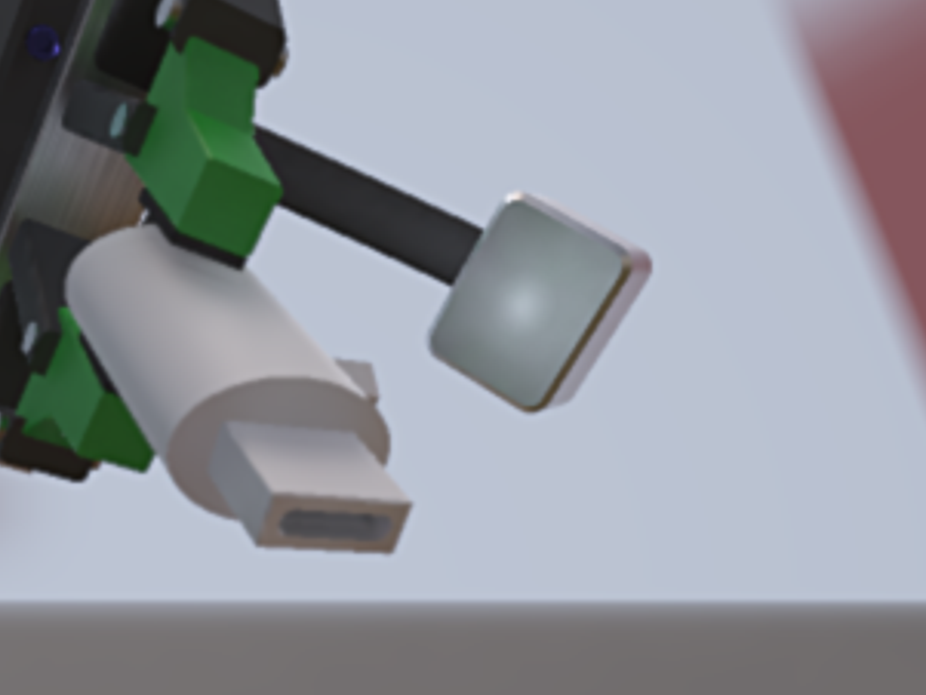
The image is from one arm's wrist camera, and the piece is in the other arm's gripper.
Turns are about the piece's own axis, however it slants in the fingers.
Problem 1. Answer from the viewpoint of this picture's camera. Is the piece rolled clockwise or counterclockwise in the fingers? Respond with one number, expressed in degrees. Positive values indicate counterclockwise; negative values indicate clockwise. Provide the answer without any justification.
11

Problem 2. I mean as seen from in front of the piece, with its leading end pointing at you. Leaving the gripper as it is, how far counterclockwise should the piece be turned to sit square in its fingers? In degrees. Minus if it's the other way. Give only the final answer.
-11

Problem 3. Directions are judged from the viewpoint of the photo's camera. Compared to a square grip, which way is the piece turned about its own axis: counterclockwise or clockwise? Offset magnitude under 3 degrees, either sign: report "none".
Counterclockwise

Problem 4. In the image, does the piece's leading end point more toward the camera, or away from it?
Toward
